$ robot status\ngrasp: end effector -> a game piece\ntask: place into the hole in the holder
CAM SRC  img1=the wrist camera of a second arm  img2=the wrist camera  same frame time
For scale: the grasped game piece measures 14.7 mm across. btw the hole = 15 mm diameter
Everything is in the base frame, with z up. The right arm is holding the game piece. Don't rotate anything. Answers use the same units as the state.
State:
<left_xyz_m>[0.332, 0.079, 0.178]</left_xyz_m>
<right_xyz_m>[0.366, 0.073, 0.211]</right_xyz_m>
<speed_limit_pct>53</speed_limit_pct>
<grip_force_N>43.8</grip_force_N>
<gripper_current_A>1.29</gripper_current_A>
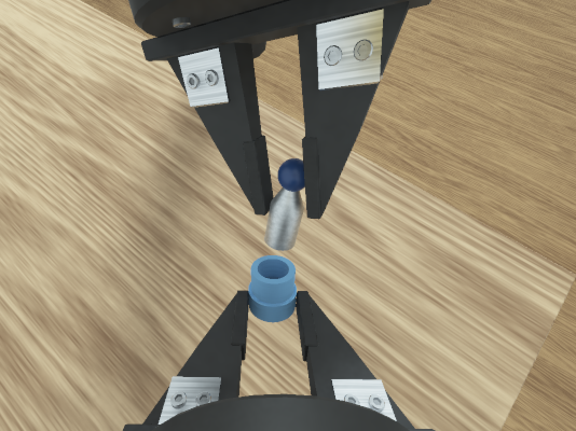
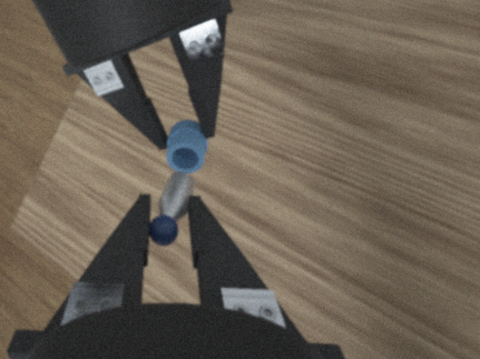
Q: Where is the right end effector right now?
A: [0.366, 0.073, 0.211]

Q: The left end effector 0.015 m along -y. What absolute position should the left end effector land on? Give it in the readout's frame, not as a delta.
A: [0.332, 0.064, 0.178]
